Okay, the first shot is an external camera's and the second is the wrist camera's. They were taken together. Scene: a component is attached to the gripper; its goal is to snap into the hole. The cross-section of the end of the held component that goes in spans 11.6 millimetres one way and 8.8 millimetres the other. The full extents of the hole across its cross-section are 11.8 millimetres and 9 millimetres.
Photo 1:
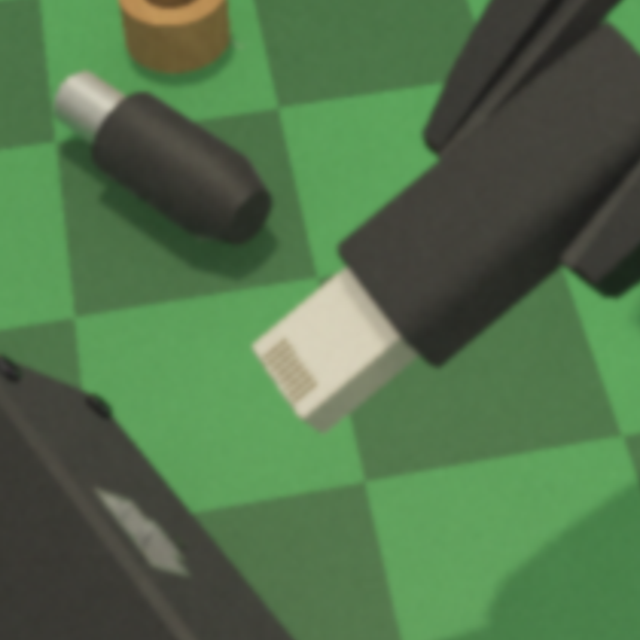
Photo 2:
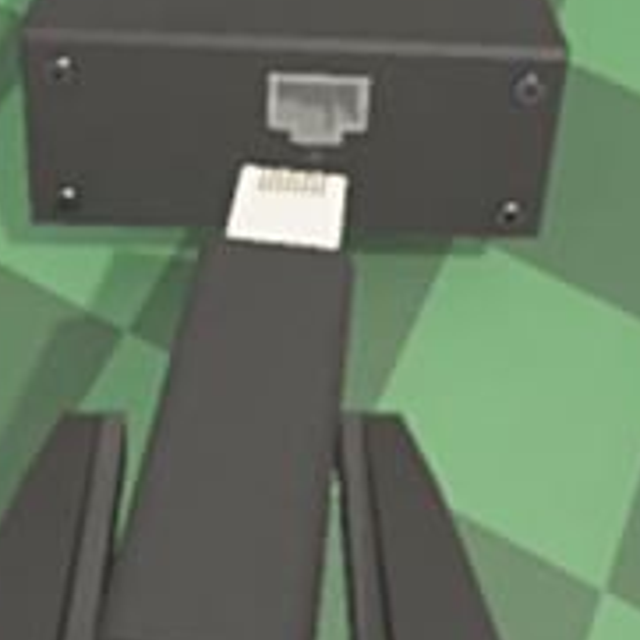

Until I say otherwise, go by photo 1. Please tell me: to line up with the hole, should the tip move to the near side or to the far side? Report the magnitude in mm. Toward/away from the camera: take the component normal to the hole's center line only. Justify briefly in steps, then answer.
Photo 1: tip at [286, 391], hole at [142, 532]
Photo 2: tip at [293, 193], hole at [318, 103]
Let g be the gap along the axis, d the offset away from photo 1's camera, and s the offset to the right in photo 1
s ≈ 1.6 mm
In photo 1 it looks 23.0 mm out along the axis: 0.96 g + 0.27 d = 23.0
In photo 2 it looks 10.4 mm out along the axis: 0.52 g + 0.77 d + 0.37 s = 10.4
Solving: g = 25.2 mm, d = -4.2 mm
Final answer: far side, 4.2 mm
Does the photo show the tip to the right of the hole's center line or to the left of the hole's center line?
right
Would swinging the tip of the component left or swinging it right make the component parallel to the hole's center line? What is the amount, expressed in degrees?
right, 9 degrees
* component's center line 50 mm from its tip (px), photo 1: [612, 119]
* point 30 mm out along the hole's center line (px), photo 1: [307, 346]
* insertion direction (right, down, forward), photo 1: [-0.66, 0.75, 0.01]
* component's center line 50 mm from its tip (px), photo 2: [215, 611]
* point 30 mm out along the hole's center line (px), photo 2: [323, 239]
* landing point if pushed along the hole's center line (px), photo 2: [293, 85]
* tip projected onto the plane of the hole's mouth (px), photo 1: [146, 549]
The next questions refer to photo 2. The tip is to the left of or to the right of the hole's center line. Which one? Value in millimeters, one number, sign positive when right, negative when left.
-3.3
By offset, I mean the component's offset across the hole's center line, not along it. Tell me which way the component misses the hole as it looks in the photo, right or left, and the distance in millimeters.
Left, 3.3 millimeters
